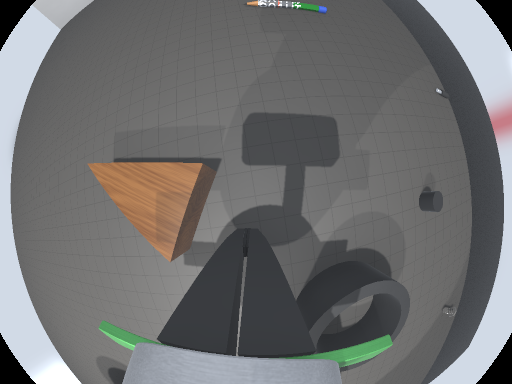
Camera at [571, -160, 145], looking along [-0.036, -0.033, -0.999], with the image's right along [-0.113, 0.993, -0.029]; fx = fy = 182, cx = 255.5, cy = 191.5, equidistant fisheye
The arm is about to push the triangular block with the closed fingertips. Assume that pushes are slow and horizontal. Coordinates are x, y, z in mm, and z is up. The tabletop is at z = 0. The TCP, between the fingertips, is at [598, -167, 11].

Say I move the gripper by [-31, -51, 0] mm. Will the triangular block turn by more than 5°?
Yes.

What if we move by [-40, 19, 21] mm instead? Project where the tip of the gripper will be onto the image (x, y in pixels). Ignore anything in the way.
[283, 179]
